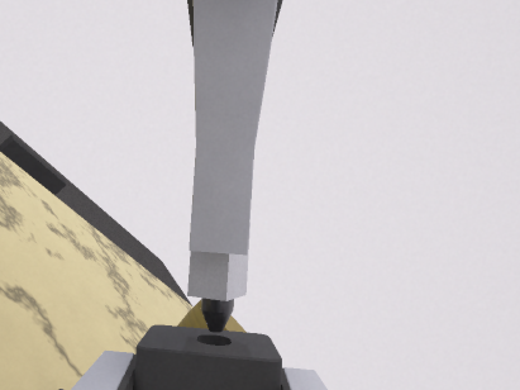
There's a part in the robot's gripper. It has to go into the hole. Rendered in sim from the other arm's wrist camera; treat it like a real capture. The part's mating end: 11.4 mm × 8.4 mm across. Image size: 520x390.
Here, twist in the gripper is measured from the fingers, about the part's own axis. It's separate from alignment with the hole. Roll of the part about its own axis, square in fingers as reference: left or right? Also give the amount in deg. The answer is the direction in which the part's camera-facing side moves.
20.6° left
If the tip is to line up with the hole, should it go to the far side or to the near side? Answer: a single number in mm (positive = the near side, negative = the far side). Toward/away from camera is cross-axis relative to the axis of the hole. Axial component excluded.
2
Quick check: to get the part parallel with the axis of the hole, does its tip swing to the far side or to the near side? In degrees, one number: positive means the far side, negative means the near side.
0.0
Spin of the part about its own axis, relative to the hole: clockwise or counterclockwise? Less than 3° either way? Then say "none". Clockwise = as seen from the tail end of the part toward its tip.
clockwise
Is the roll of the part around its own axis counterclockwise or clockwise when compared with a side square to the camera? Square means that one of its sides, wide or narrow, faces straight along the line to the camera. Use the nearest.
clockwise
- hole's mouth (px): (214, 339)
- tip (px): (215, 330)
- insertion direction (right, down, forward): [-0.07, 0.99, -0.09]
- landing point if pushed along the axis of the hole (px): (215, 338)
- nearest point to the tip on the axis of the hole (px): (214, 332)
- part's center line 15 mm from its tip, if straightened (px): (219, 278)
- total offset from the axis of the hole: 2 mm
